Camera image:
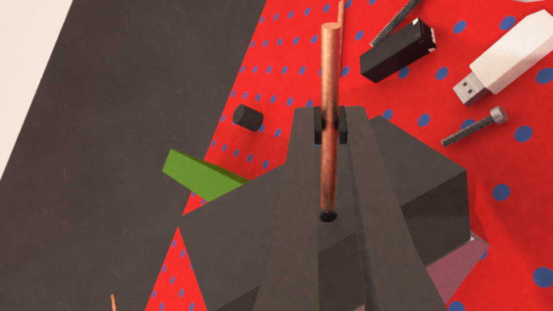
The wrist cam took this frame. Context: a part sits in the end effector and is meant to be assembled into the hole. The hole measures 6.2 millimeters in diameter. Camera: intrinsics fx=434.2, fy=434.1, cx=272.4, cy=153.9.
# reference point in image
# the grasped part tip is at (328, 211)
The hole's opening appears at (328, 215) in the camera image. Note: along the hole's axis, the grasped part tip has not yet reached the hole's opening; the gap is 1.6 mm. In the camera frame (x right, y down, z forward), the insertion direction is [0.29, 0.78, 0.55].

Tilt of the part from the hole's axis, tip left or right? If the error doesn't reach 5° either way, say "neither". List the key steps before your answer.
Tip at (328, 211)
50 mm back along its center line: (330, 82)
If it were straight, that would be at (289, 87)
The difference has a component of 40.5 px right
At about 3.53 px/mm, that's 40.5 / 3.53 = 11.5 mm
Its rear end leans asin(11.5 / 50) = 13° that way, so its tip points left
Answer: Left
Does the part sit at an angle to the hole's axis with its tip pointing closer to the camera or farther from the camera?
Farther
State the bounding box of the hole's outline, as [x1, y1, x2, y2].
[319, 208, 336, 221]
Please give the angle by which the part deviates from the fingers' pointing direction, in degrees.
90°
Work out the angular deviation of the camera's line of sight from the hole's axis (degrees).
47°
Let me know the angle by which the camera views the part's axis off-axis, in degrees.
47°
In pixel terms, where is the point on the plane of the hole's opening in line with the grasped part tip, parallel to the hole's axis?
(329, 214)
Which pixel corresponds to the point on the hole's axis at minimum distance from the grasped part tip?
(327, 211)
